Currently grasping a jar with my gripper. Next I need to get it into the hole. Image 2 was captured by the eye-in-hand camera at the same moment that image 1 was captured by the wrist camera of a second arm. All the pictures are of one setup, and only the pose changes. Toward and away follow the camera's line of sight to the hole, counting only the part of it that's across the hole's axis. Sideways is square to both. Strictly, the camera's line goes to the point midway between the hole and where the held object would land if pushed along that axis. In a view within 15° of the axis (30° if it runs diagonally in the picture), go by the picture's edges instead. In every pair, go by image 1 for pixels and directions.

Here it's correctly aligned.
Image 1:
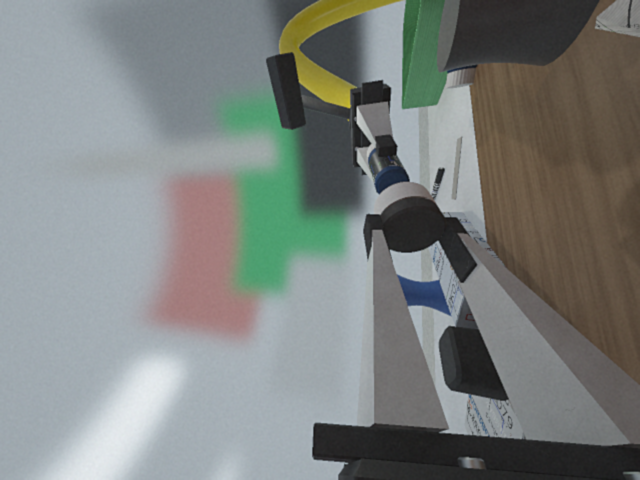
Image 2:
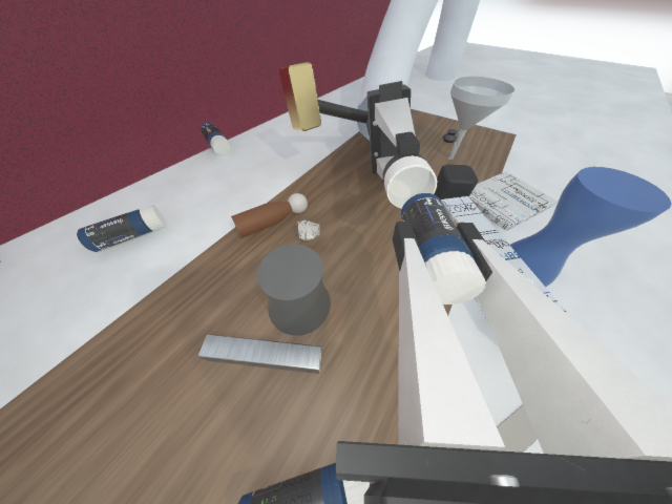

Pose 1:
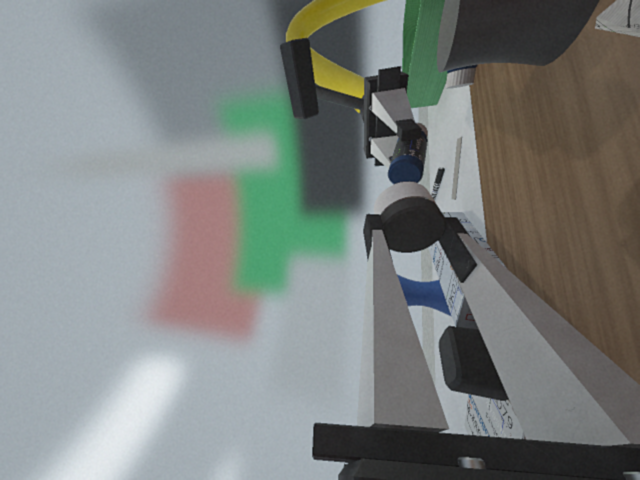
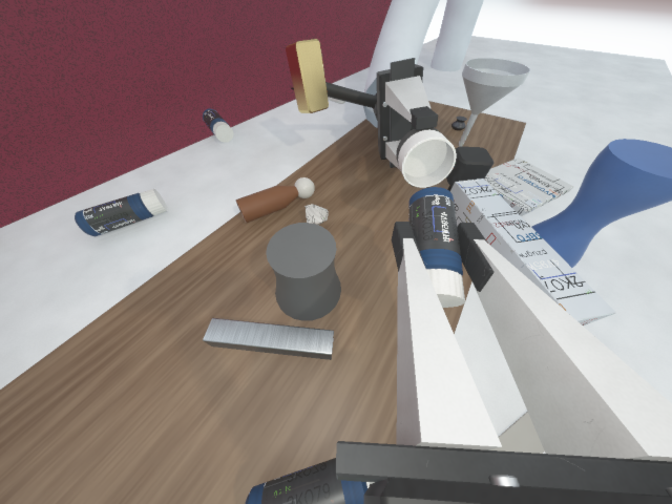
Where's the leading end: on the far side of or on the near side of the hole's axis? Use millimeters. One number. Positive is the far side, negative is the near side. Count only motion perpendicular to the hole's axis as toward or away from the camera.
-1
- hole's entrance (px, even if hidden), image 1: [401, 205]

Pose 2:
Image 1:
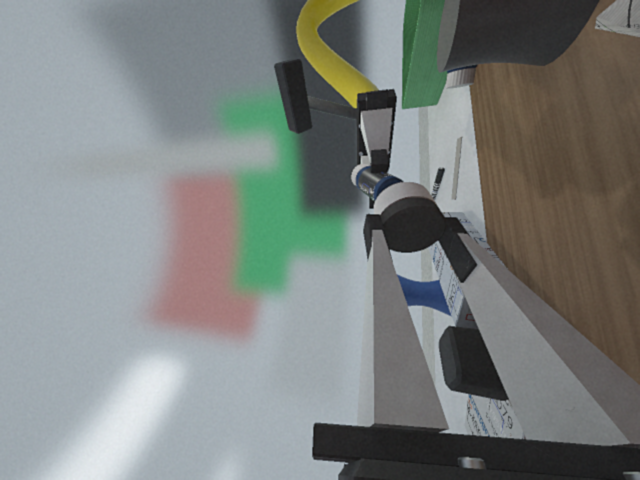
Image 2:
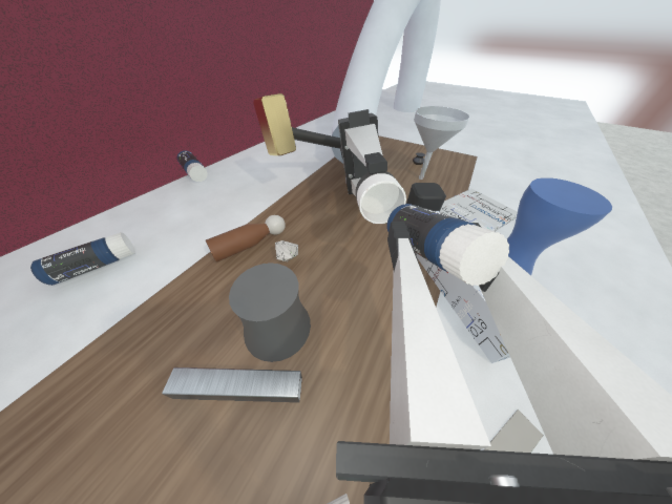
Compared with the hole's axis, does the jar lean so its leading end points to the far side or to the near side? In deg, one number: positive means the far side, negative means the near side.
-5
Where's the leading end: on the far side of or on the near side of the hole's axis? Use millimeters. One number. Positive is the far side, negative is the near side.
7
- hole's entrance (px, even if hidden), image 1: [401, 205]
